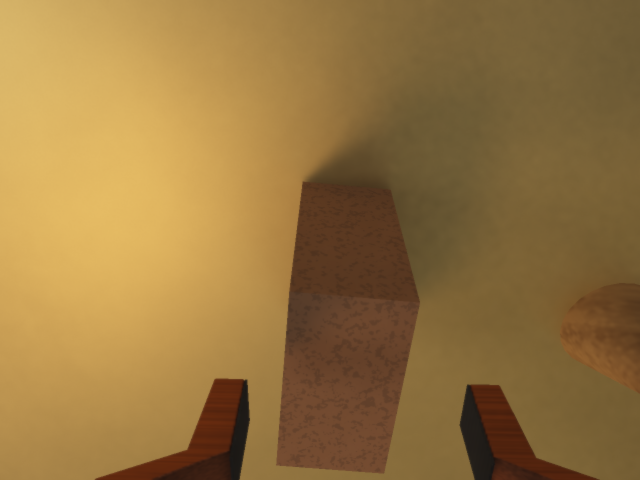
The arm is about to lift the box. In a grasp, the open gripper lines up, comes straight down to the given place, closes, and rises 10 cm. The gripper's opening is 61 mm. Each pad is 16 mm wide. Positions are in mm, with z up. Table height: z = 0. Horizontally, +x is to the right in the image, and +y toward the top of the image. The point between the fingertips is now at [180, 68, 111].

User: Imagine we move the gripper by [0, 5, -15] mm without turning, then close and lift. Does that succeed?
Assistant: No.
